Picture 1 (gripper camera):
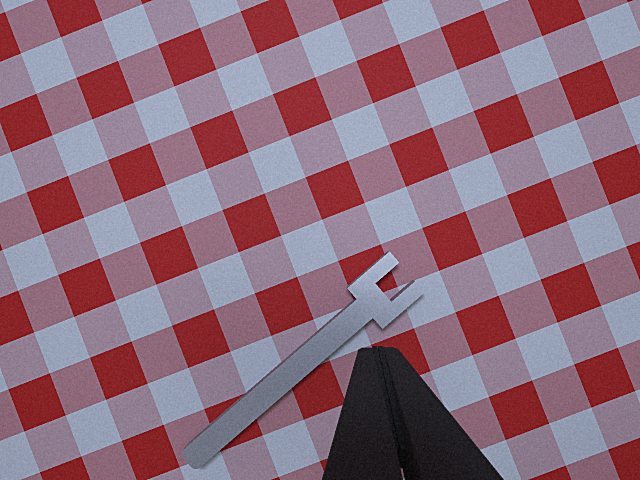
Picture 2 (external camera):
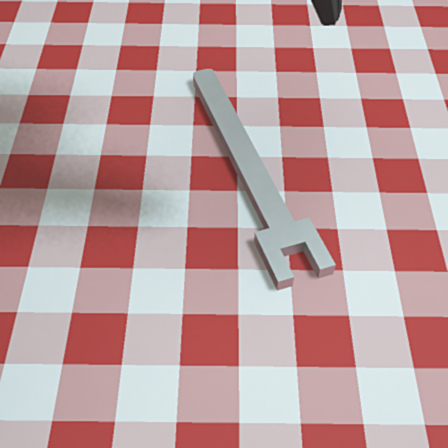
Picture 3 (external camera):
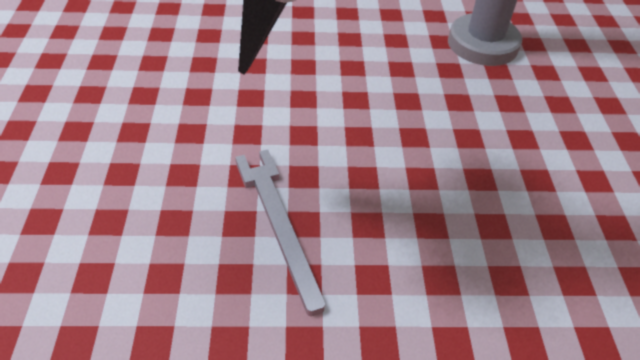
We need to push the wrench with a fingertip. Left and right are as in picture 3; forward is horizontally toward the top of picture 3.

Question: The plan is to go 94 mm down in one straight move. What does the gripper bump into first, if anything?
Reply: Nothing
